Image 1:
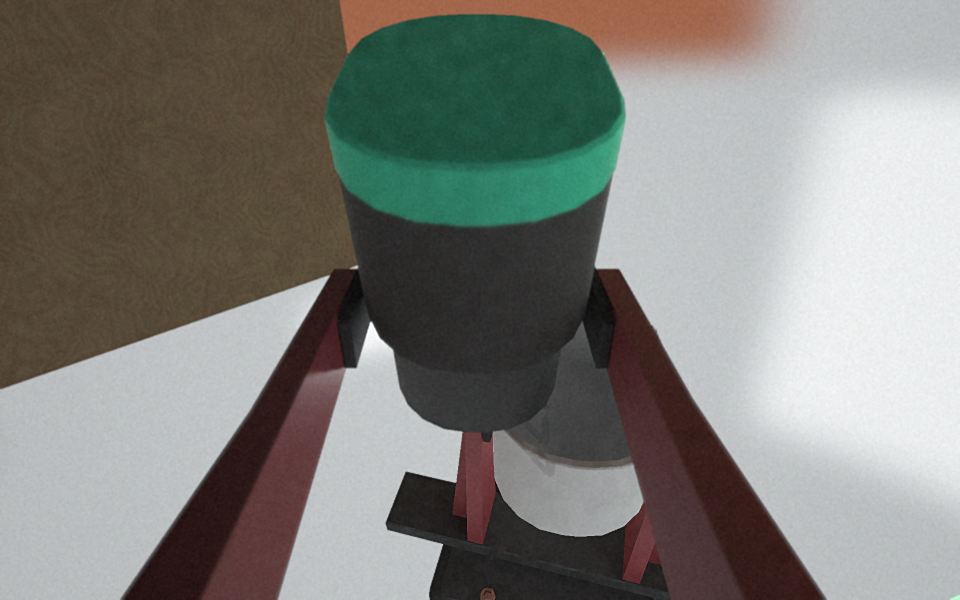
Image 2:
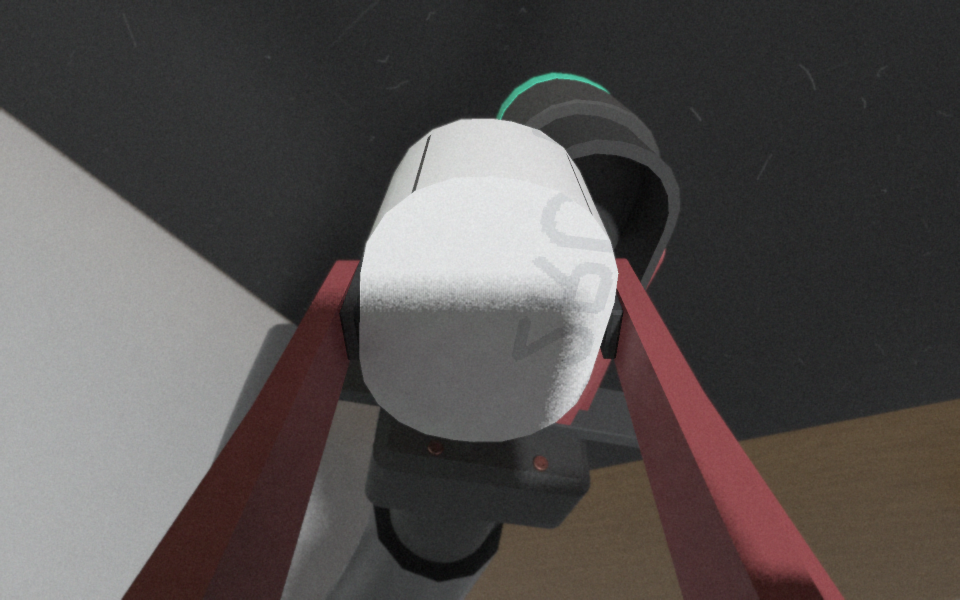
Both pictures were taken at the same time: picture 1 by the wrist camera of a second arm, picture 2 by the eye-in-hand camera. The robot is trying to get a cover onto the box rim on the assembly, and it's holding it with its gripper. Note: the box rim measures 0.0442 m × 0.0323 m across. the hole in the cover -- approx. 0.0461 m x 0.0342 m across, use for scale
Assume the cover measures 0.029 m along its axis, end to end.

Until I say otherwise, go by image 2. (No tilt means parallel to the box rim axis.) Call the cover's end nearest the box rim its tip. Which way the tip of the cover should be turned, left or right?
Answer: It should be turned to the left.
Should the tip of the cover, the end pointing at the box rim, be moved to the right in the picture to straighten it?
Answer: No
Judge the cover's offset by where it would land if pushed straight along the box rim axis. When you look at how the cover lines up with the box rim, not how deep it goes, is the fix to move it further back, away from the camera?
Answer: Yes
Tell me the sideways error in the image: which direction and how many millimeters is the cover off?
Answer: Left, 20.8 mm
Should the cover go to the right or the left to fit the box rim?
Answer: It should go to the right.
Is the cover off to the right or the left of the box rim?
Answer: It's off to the left.
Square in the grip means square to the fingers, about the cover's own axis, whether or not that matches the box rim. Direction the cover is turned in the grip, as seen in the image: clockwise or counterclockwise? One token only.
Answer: clockwise
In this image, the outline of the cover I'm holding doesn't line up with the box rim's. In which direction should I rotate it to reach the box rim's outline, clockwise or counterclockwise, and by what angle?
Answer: Clockwise, 6°.
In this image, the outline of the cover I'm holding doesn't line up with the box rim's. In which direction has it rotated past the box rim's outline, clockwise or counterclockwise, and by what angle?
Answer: Counterclockwise, 6°.
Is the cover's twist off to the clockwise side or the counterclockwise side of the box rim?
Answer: counterclockwise
